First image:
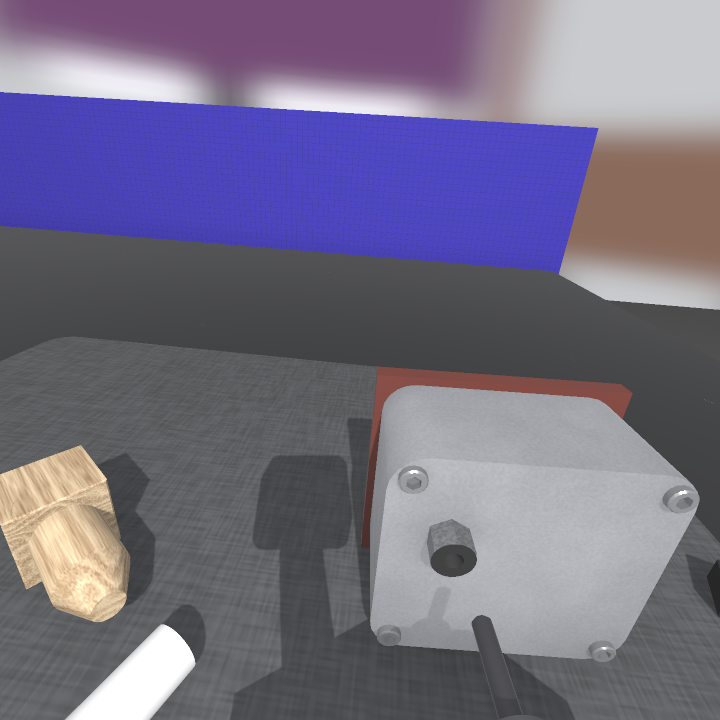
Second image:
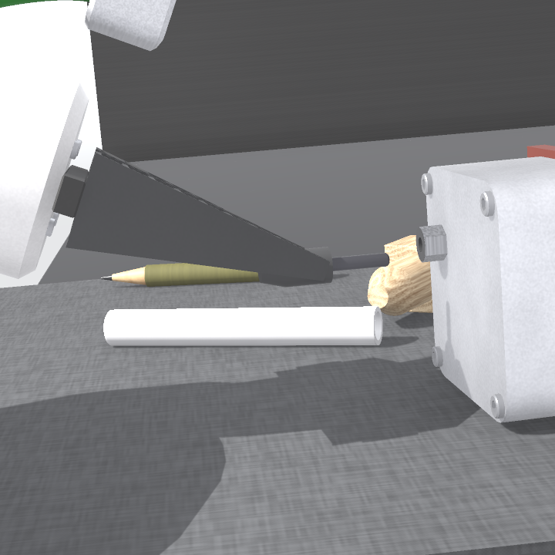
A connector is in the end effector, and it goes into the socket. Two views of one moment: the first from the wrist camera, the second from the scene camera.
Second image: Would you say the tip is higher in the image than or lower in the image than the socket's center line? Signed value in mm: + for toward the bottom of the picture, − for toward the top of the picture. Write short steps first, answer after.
Tip at (388,259), socket at (420,244)
Gap along the axis ≈ 10.9 mm
Pushed straight in, it lands at (424,255)
Its miss has a component of 11.3 px toward the bottom of the picture
Scale that way ≈ 3.38 px/mm
Offset = 11.3 / 3.38 = 3.3 mm
Answer: 3.3
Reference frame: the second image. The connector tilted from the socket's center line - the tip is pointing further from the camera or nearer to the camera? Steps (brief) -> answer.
Tip at (388,259)
10 mm back along its center line: (355,262)
If it were straight, that would be at (355,262)
The difference has a component of 0.3 px nearer to the camera
At about 0.66 px/mm, that's 0.3 / 0.66 = 0.5 mm
Its back end leans asin(0.5 / 10) = 3° that way, so its tip points further from the camera
Answer: further
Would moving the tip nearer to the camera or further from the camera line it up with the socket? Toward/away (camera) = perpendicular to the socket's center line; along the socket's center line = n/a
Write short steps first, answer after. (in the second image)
The second image: tip at (388,259), socket at (420,244)
The first image: tip at (480,619), socket at (453,560)
Let g be the gap along the axis, d the offset away from the second image's camera, and s the offset downward in the second image
s ≈ 3.4 mm
In the second image it looks 9.8 mm out along the axis: 0.97 g + 0.25 d = 9.8
In the first image it looks 2.7 mm across the axis (right is positive): -0.99 d - 0.15 s = 2.7
Solving: g = 10.9 mm, d = -3.2 mm
Answer: further
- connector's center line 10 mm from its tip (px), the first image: (498,676)
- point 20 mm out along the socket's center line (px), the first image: (475,660)
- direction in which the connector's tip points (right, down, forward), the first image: [-0.02, -0.39, 0.92]
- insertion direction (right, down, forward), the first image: [0.03, -0.40, 0.91]
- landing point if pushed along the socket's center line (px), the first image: (468,570)
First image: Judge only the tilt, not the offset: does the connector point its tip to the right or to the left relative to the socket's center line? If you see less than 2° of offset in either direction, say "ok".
left
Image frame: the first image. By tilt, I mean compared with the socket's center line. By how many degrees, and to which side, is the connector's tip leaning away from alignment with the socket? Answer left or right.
3 degrees, left
